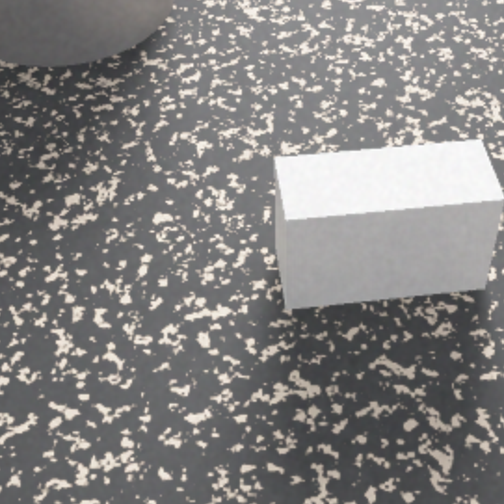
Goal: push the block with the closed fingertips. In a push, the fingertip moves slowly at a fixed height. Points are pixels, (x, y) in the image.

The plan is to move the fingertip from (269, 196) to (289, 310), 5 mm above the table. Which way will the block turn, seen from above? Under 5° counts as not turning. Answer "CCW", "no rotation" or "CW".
CCW
